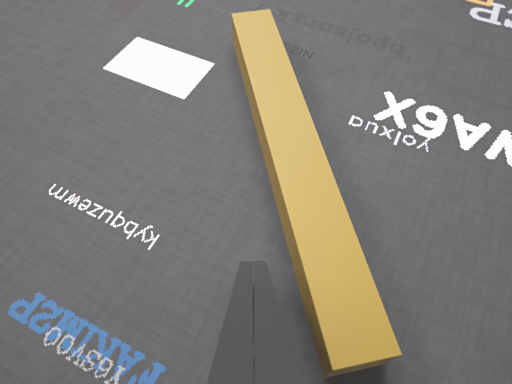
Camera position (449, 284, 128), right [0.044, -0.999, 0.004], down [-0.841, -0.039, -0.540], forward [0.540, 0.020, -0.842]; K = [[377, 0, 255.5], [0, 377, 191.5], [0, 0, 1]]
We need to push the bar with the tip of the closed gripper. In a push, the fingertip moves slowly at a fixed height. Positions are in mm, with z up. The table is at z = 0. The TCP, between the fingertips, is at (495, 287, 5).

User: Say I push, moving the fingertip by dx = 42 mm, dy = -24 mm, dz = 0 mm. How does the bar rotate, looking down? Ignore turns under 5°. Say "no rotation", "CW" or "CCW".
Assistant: CCW

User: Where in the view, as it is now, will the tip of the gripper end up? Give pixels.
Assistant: (317, 174)

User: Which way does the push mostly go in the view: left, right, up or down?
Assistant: up

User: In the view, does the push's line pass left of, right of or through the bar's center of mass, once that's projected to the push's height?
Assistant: Right of it

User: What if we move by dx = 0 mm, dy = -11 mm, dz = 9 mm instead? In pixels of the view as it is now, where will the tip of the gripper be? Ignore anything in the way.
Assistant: (287, 264)

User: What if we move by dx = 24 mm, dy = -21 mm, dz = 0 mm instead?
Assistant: (311, 213)
